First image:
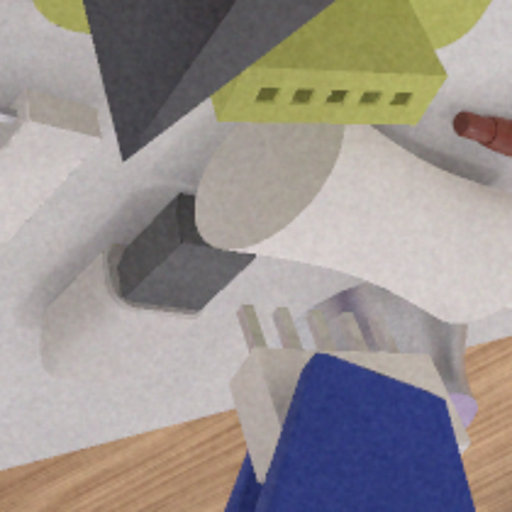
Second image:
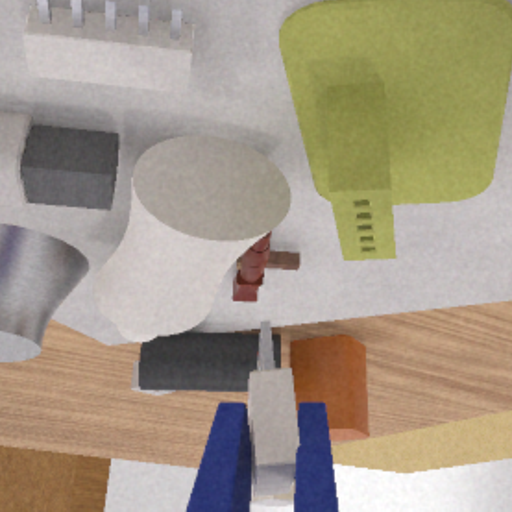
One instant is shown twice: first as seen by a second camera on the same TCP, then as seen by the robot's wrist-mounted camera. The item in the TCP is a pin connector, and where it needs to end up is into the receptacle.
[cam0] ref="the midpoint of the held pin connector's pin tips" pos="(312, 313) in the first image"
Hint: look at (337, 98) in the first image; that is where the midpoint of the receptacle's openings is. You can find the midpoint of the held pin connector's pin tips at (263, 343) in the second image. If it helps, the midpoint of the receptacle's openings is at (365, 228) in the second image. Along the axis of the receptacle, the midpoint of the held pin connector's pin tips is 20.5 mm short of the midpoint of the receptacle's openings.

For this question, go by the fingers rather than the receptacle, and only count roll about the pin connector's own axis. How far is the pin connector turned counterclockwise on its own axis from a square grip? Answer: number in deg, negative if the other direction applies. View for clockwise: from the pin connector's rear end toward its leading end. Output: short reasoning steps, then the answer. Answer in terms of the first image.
Across its leading end, its midline runs from (239, 308) to (379, 318)
Square in the fingers, that would run from (234, 315) to (383, 312)
So it's rolled about 6° clockwise
Answer: -6
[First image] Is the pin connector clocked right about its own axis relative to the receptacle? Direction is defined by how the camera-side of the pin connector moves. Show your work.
Across its leading end, its midline runs from (239, 308) to (379, 318)
Matched to the receptacle, that would run from (232, 320) to (386, 307)
So it's rolled about 11° right
Answer: Yes
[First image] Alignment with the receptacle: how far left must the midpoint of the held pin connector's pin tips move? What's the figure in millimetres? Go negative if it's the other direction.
-12.3
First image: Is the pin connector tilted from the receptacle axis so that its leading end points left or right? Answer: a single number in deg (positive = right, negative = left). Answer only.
-4
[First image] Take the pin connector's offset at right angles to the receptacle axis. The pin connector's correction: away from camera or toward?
Toward the camera.
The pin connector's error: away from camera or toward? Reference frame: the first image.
Away from the camera.
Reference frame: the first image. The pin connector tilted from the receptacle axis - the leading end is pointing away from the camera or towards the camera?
Away
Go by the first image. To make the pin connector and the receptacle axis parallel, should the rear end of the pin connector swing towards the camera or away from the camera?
Away
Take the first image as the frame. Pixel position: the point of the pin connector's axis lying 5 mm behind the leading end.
(326, 347)
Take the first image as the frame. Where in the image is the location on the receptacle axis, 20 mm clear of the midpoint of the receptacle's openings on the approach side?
(389, 225)
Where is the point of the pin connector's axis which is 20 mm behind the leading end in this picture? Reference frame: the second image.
(275, 481)
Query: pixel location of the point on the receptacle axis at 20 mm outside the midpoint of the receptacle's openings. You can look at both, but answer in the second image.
(370, 343)
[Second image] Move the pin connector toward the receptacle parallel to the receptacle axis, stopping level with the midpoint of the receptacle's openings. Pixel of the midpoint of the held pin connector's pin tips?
(267, 225)
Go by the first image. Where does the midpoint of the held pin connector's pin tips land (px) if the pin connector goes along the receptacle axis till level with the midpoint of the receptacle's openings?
(270, 181)
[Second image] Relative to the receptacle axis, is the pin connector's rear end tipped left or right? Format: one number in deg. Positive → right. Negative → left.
+7
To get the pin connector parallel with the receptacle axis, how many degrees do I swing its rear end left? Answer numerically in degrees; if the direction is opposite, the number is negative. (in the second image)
+7
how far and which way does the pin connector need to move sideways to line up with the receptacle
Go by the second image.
17.5 mm right
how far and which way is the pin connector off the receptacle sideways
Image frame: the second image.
17.5 mm left
